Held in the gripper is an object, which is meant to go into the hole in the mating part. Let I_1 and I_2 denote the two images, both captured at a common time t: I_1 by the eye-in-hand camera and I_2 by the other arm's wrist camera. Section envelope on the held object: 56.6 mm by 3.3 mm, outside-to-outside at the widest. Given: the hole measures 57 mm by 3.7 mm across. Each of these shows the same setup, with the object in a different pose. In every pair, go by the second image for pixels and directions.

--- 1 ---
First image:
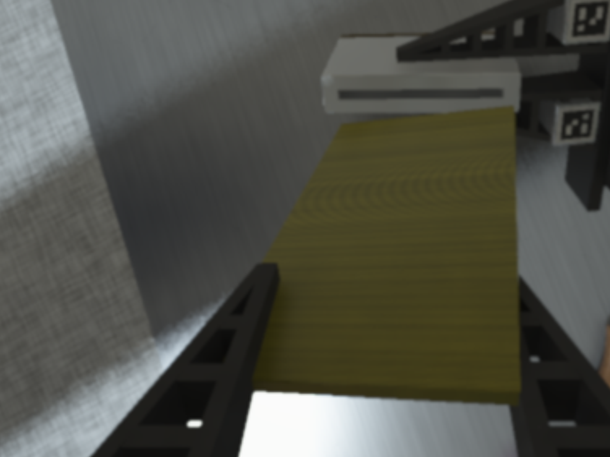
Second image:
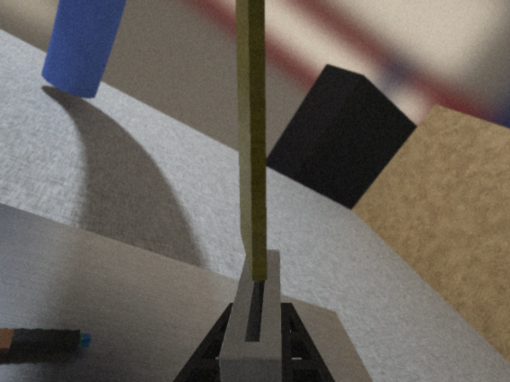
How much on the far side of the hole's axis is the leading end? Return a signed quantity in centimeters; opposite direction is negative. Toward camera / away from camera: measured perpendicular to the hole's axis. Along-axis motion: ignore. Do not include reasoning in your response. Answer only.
-0.17
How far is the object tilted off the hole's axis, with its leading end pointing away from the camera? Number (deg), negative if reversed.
-6.9
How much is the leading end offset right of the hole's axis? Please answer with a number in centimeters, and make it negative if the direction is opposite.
-0.27
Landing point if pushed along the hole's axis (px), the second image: (251, 288)
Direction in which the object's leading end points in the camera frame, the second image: [0.01, 0.99, 0.14]

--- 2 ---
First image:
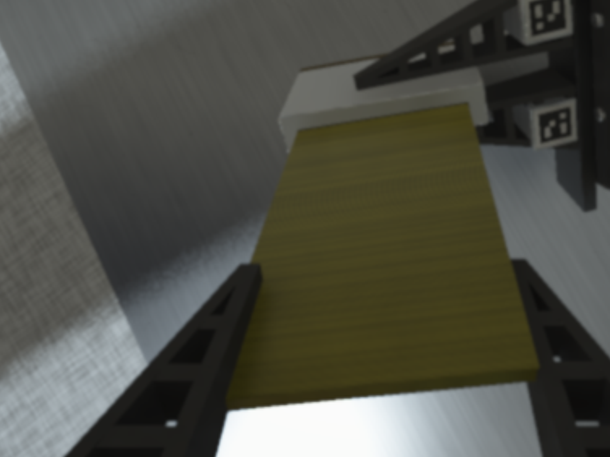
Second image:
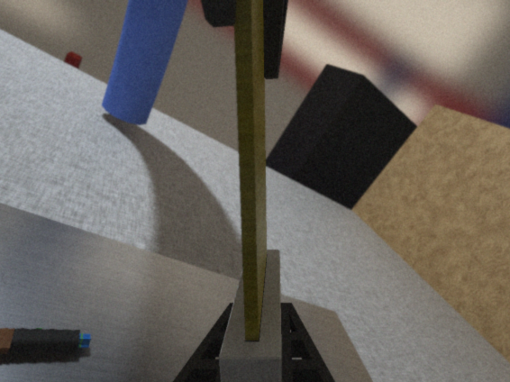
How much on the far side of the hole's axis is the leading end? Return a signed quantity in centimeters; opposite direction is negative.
+0.01
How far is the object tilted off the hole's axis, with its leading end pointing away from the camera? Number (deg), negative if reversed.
0.0
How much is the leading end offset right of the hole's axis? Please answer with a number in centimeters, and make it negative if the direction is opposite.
0.00
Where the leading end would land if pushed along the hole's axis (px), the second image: (259, 285)
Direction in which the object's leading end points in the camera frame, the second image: [0.01, 0.97, 0.26]

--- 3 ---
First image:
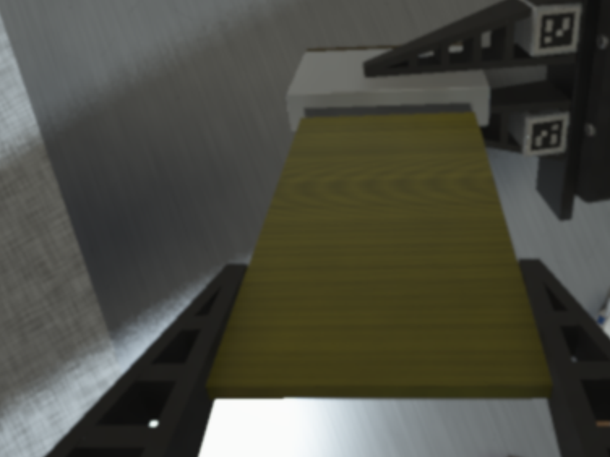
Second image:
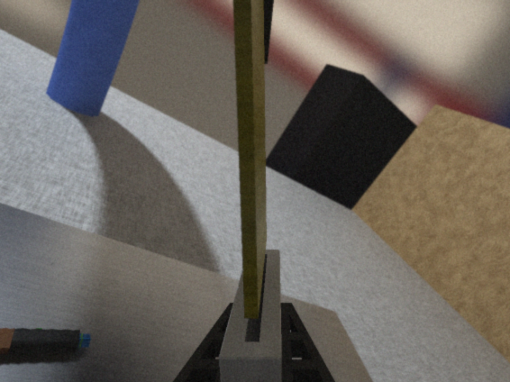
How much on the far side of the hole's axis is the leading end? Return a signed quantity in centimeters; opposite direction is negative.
0.00
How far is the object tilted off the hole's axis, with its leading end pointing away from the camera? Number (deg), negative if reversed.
0.0
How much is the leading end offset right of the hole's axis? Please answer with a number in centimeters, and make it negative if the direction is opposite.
0.00
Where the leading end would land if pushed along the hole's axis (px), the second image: (259, 285)
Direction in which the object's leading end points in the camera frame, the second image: [0.01, 0.97, 0.26]

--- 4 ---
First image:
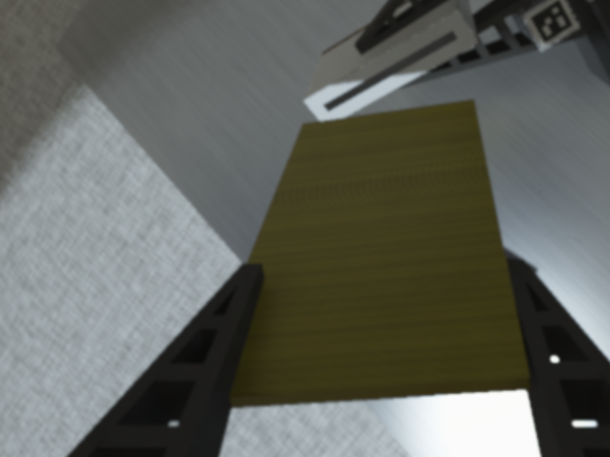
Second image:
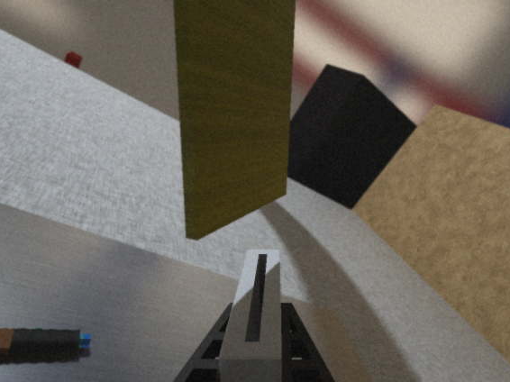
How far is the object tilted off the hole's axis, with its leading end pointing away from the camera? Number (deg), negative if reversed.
+1.9
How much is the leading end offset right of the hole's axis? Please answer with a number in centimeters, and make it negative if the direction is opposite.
-0.27
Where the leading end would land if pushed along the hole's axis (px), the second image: (251, 286)
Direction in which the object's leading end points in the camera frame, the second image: [-0.04, 0.96, 0.29]

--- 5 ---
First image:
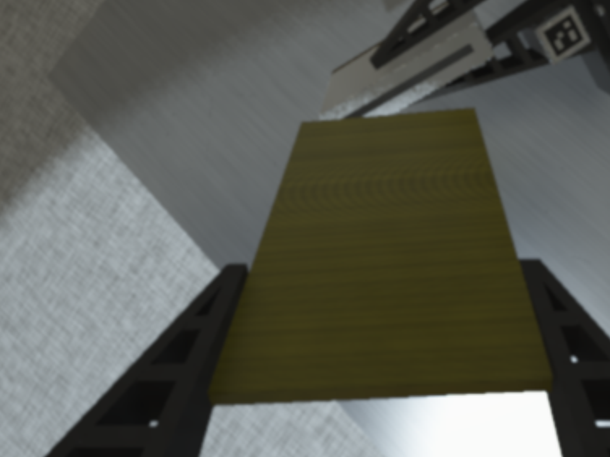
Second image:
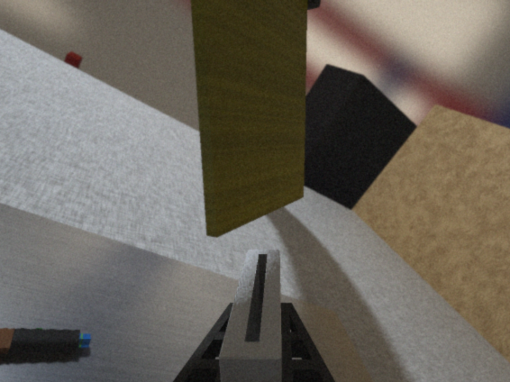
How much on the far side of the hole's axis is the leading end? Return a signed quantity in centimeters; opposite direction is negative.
+0.48
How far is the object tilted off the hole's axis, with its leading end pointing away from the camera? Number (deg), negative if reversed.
0.0
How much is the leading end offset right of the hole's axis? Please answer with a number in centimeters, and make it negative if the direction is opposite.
+0.29
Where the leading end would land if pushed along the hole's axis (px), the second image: (267, 279)
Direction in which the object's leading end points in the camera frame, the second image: [0.01, 0.97, 0.26]

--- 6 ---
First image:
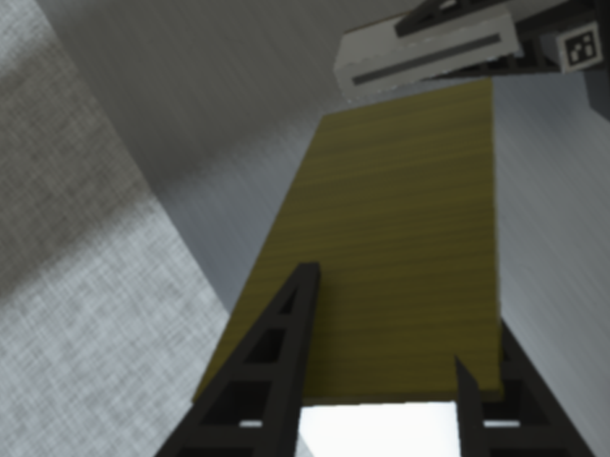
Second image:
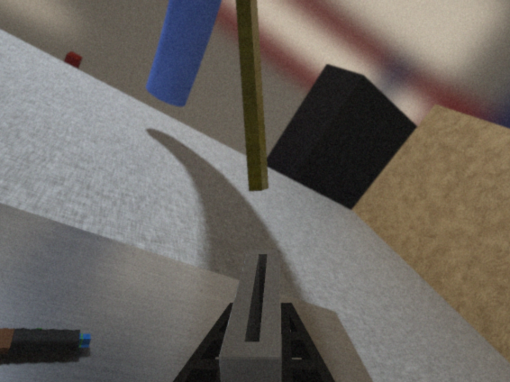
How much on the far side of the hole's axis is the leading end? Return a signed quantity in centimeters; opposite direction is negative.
+0.80
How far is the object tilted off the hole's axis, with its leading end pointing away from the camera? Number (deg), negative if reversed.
-9.3
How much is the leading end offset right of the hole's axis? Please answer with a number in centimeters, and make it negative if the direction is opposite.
+0.14
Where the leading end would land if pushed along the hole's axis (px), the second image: (262, 275)
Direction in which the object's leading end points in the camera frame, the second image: [0.06, 0.99, 0.10]
